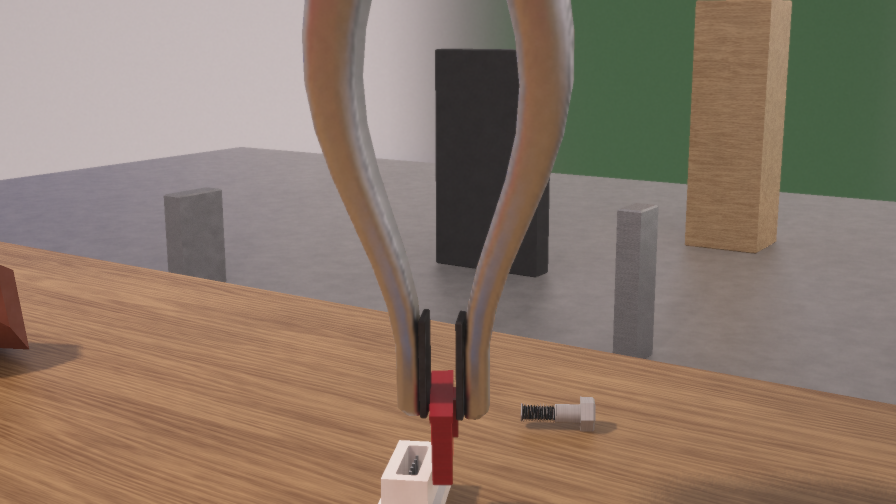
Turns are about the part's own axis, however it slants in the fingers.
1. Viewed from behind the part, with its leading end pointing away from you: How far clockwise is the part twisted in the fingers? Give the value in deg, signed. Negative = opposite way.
-7.4
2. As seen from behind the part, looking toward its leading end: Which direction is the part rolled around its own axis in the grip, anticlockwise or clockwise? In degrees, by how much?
Anticlockwise, 7.4 degrees
